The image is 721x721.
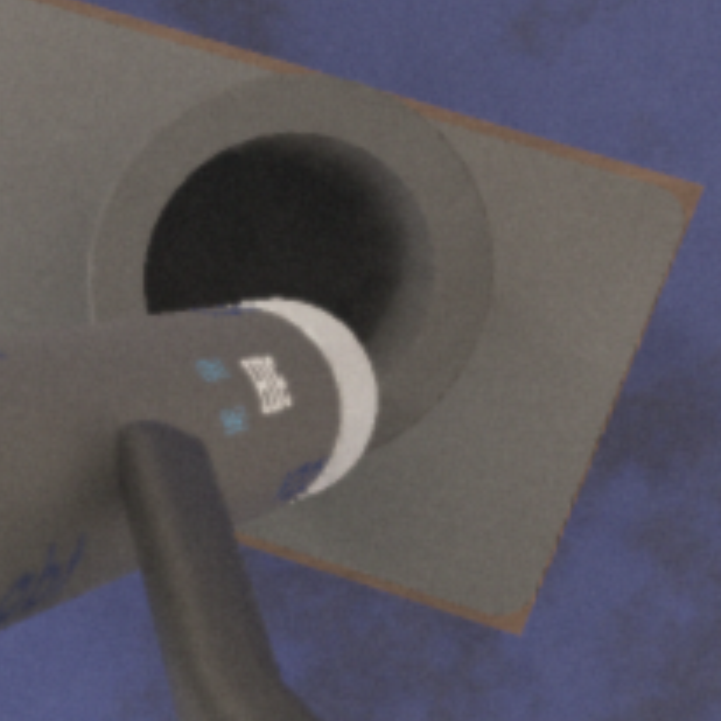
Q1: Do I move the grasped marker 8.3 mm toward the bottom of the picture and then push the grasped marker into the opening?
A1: No. That move goes the wrong way. Swing the grasped marker's rear end 23° right, pivoting on its leading end. Shift the grasped marker 8.3 mm toward the top of the picture. Then push it straight in.
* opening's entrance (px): [286, 275]
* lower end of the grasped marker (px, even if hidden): [279, 399]
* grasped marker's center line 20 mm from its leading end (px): [175, 428]
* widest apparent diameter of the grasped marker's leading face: 170 px
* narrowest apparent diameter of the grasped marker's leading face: 166 px
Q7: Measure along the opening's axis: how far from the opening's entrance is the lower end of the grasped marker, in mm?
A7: Unclear from nearly end-on: about 4 to 18 mm. A look from the side would help.
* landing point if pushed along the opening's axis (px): [266, 387]
